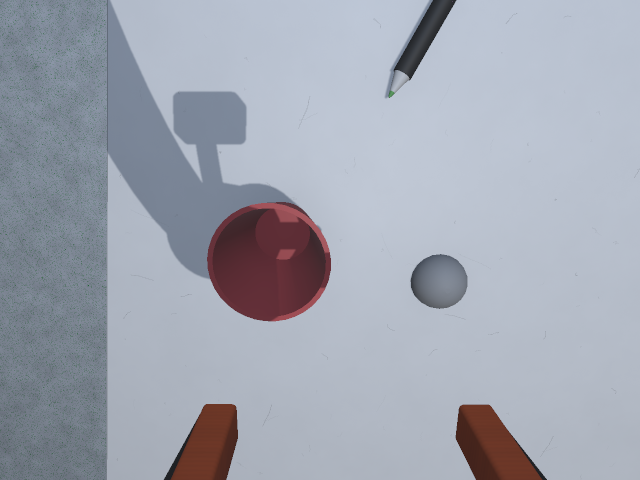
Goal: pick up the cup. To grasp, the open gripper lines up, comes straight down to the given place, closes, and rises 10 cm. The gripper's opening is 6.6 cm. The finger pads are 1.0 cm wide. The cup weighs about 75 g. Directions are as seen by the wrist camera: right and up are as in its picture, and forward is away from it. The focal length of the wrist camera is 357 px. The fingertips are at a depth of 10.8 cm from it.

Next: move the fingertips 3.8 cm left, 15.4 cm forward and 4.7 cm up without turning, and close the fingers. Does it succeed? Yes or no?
No
